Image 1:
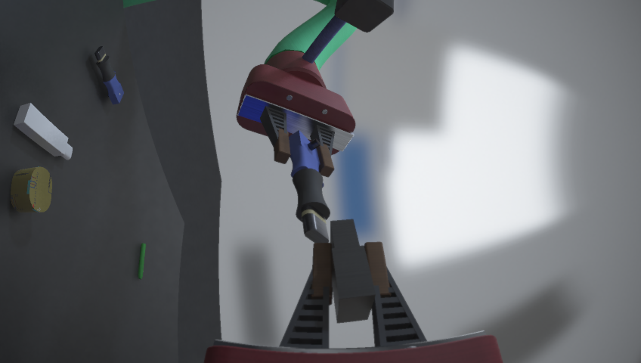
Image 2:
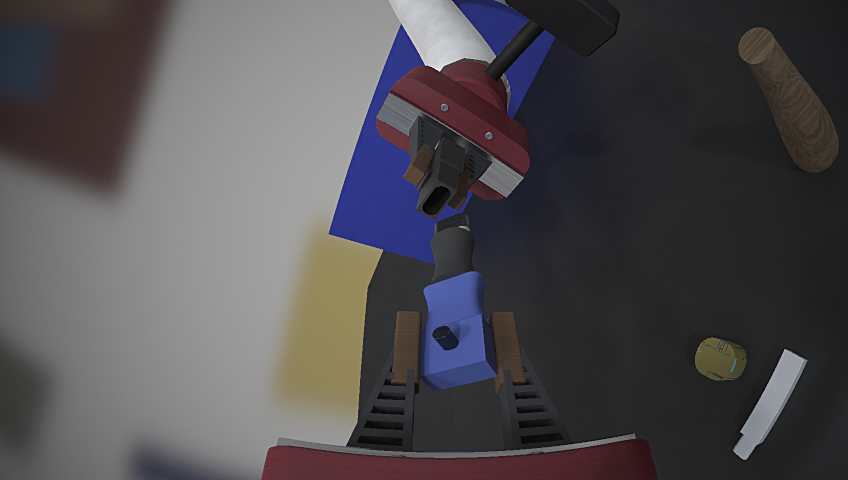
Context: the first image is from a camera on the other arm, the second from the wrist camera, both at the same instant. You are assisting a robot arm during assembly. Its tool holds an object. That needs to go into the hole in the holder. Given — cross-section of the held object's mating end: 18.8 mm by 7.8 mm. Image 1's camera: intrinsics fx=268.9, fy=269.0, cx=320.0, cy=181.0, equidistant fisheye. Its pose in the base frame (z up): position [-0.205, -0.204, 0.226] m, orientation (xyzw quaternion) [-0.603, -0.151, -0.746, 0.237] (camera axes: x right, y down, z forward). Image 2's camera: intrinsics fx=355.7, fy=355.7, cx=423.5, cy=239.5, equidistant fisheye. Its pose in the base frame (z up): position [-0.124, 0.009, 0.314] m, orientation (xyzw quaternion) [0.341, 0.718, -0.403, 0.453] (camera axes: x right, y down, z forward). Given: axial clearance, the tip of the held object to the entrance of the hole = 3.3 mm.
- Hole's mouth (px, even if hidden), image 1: [341, 234]
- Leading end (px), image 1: [317, 238]
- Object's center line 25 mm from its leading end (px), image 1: [311, 204]
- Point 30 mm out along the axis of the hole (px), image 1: [334, 197]
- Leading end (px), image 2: [451, 222]
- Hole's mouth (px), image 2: [436, 201]
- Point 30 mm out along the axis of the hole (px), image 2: [428, 240]
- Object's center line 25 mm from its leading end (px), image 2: [453, 254]
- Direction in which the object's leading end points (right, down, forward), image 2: [0.03, -0.62, 0.78]
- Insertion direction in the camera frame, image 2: [0.13, -0.67, 0.73]
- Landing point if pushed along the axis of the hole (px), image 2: [451, 218]
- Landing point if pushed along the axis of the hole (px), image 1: [317, 242]
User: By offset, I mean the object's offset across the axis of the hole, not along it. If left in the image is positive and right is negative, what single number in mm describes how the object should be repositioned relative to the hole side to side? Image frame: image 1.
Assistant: -13.0 mm
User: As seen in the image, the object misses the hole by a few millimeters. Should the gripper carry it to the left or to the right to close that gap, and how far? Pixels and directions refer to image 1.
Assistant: To the right, 13.0 mm
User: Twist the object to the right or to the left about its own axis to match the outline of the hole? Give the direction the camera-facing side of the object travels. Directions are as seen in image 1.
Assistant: Right
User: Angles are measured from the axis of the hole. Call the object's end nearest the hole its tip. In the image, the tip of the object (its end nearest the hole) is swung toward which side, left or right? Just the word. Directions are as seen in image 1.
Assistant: right
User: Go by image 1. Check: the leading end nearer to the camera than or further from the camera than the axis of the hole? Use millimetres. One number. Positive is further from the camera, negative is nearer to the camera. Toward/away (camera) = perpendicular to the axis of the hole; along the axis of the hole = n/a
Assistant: 3.9
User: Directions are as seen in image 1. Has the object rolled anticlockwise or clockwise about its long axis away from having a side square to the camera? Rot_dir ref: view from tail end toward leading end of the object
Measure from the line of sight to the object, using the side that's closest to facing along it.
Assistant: Clockwise
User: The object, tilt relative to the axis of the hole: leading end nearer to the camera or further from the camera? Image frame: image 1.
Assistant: Further
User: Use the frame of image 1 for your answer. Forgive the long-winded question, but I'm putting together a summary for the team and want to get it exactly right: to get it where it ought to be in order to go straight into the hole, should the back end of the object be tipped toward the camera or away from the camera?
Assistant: Away
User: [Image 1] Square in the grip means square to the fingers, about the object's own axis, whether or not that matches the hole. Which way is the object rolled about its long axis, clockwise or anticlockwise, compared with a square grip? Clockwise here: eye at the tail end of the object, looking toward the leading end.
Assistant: Anticlockwise
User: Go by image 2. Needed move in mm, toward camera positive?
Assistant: 9.8 mm
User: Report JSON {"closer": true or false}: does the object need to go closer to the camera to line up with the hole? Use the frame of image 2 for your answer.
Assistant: {"closer": true}
